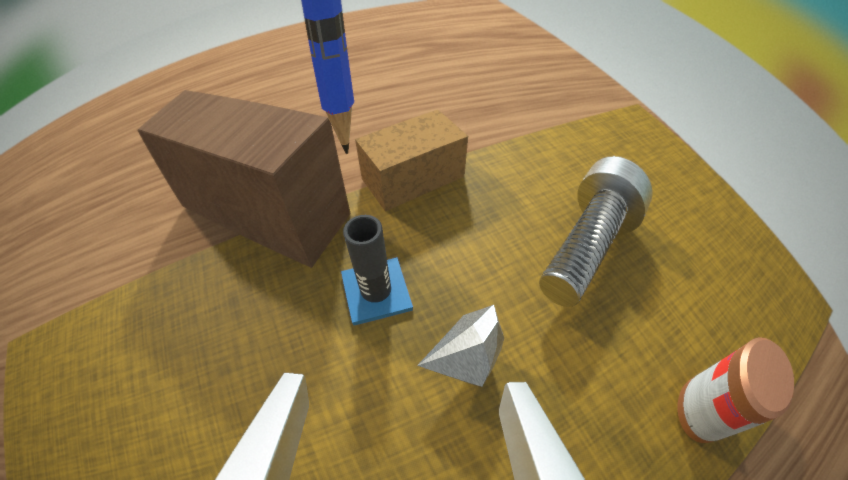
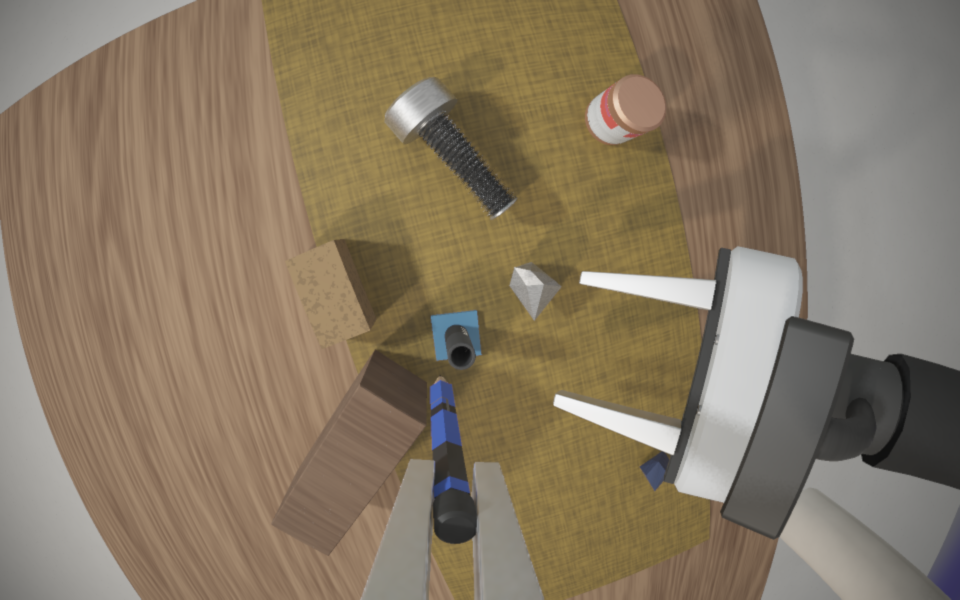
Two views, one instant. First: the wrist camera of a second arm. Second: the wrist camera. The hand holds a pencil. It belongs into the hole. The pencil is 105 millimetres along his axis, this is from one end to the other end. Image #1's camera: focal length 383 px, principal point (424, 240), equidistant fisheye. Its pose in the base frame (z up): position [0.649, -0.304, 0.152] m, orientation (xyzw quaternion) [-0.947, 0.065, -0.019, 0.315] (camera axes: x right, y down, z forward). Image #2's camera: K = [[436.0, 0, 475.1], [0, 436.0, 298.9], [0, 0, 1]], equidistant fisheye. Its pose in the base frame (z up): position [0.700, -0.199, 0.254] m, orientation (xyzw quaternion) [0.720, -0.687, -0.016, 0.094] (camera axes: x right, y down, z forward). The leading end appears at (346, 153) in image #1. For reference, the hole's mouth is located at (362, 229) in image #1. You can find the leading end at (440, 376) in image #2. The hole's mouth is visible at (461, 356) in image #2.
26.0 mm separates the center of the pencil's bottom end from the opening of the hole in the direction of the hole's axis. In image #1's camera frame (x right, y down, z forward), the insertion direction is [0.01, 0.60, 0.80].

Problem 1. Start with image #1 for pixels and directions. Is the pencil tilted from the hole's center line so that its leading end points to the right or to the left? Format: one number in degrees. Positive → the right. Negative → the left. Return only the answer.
0
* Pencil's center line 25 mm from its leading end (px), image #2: (442, 397)
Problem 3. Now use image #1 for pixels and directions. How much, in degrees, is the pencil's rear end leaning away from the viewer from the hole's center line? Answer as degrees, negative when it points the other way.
0
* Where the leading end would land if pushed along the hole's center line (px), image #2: (438, 358)
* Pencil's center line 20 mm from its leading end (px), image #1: (337, 102)
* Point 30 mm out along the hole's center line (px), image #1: (349, 166)
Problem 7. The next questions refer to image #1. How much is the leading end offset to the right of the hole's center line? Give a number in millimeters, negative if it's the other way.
0
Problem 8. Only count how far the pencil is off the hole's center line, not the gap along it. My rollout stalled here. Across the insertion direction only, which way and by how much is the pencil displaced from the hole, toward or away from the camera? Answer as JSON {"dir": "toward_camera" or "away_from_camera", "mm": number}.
{"dir": "away_from_camera", "mm": 11}
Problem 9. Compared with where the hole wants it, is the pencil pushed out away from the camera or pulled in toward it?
Pushed out
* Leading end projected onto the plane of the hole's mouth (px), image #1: (357, 206)
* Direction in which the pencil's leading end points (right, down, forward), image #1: [0.00, 0.60, 0.80]
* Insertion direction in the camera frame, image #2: [-0.10, -0.16, 0.98]
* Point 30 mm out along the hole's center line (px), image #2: (467, 376)
